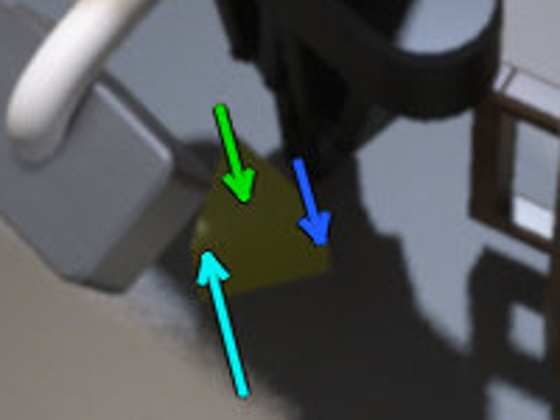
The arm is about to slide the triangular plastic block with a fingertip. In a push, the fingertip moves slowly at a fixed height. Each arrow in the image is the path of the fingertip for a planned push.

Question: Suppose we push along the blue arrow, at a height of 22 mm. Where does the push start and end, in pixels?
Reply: From (298, 162) to (320, 240)

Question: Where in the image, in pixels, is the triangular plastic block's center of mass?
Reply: (252, 224)

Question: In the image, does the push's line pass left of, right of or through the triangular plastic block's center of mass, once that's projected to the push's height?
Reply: Right of it

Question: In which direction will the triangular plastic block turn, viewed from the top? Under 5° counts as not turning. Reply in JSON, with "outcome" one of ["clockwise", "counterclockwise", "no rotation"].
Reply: {"outcome": "clockwise"}
